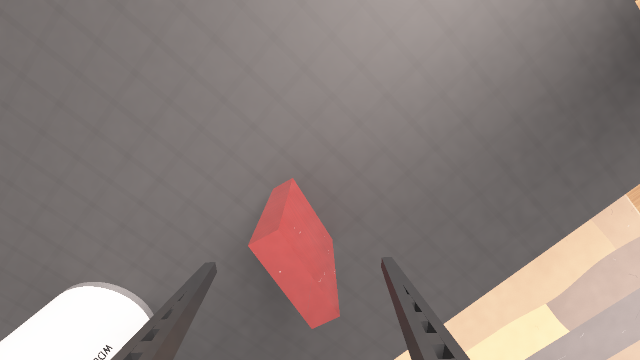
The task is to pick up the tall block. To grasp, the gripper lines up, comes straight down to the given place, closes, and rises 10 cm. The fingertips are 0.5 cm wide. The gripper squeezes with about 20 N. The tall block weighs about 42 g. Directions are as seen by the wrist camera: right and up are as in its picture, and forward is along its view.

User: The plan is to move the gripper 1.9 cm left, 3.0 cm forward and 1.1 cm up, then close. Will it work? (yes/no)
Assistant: yes
